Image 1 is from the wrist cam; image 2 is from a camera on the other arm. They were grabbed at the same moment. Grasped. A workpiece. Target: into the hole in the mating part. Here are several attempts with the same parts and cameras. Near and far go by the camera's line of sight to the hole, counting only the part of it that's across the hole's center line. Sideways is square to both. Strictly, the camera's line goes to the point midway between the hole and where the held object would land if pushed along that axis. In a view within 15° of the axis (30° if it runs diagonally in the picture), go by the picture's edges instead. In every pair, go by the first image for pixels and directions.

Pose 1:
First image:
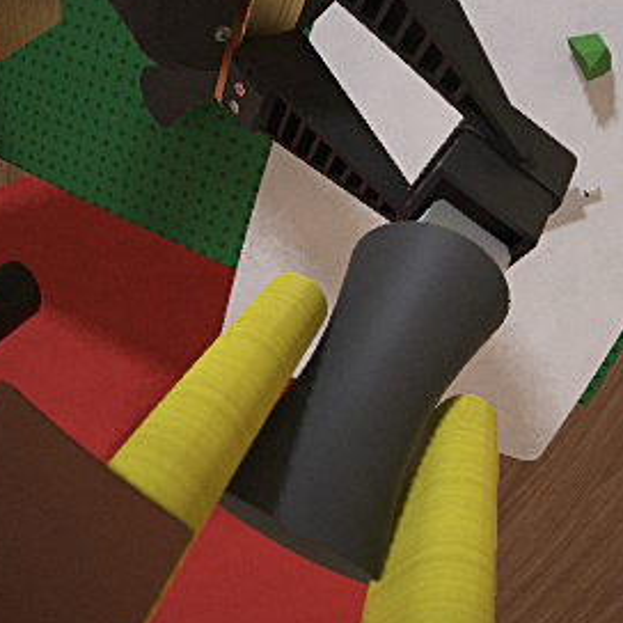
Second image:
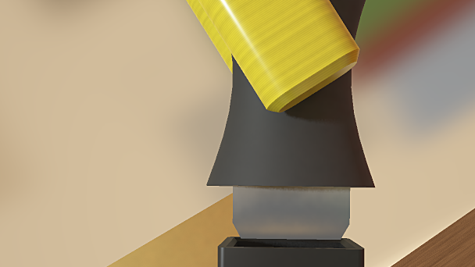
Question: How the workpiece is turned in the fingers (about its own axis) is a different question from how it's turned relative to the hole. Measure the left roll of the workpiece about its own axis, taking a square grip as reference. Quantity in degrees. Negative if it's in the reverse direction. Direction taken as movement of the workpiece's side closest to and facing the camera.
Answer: 0
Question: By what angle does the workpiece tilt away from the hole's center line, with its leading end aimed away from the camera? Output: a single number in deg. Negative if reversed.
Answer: 0
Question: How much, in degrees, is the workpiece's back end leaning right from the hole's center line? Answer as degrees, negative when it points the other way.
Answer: 0
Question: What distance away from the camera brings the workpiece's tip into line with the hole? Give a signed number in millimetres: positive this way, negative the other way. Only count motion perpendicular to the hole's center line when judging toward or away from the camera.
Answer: 0
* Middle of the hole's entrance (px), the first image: (451,243)
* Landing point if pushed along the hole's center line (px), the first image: (451,243)
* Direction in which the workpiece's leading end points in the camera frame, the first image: [0.40, -0.67, 0.62]

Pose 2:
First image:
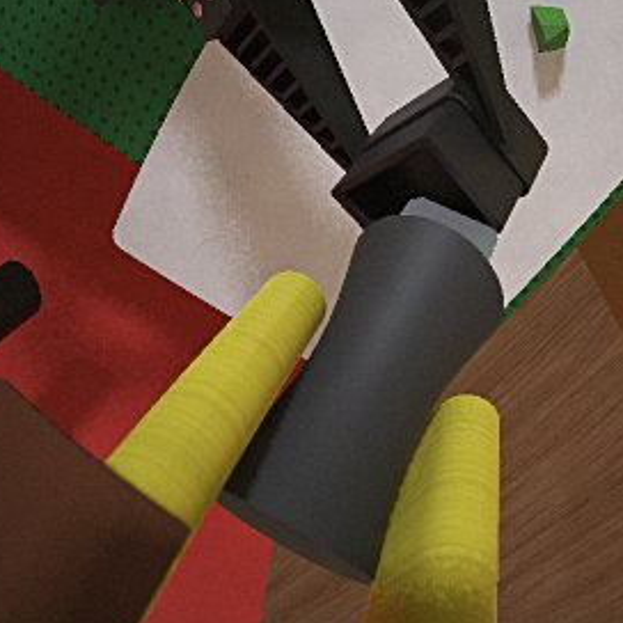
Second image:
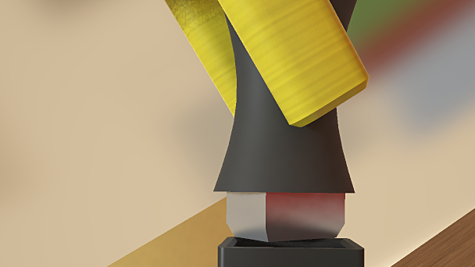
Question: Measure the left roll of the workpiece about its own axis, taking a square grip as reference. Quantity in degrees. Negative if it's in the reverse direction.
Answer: 19
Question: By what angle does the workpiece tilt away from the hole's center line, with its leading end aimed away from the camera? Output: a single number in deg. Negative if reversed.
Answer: 0
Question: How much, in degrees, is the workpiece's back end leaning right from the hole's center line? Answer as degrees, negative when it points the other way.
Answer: 0
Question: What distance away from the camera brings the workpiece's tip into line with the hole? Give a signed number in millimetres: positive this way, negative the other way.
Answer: -4
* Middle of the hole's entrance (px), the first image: (410,209)
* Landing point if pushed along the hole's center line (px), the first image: (448,248)
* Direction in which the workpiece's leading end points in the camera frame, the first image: [0.40, -0.67, 0.62]
